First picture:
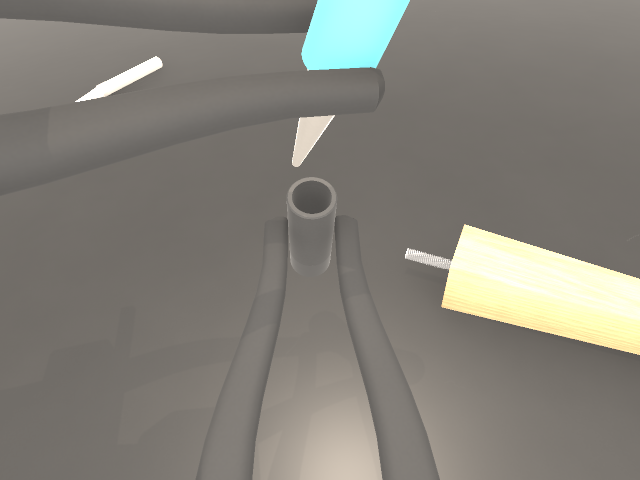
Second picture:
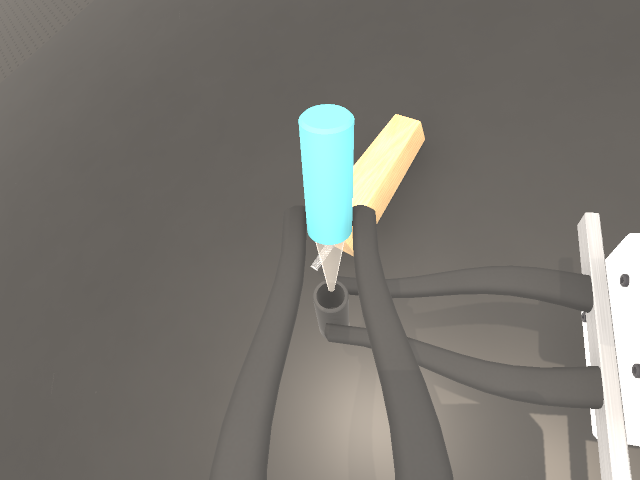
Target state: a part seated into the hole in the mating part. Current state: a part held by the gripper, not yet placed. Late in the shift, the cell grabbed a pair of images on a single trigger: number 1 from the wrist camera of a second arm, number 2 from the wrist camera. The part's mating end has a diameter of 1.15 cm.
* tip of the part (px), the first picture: (295, 163)
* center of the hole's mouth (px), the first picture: (311, 196)
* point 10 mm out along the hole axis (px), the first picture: (312, 177)
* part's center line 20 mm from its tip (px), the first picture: (318, 109)
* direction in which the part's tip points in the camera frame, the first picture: [-0.30, 0.49, 0.82]
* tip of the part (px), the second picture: (331, 289)
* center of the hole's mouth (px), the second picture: (330, 295)
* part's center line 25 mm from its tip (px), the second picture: (330, 245)
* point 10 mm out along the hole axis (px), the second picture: (329, 286)
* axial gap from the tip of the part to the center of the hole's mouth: 18.7 mm
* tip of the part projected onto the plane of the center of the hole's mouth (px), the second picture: (333, 306)
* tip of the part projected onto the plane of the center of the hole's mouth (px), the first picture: (297, 202)

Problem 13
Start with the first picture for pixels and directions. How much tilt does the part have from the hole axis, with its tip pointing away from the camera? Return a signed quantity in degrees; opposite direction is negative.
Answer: -2

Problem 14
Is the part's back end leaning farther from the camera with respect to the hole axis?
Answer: yes

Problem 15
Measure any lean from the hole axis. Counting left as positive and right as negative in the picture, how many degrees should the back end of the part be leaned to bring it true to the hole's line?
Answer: 16°

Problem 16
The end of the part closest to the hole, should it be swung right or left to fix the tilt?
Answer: It should be swung right.

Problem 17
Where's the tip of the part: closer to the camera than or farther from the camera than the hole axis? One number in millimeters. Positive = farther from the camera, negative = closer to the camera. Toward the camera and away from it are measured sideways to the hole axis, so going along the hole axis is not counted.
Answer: -2.0

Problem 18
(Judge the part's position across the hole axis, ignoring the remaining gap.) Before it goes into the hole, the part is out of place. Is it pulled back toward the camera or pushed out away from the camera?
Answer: Pulled back

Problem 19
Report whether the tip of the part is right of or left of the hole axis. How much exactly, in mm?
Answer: 4.6 mm left

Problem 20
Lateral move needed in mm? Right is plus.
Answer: 4.6 mm

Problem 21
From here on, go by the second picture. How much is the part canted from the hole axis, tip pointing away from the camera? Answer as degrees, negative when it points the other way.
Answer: -16

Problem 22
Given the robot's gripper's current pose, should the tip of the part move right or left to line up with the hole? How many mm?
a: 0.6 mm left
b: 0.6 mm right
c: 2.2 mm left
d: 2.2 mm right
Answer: a
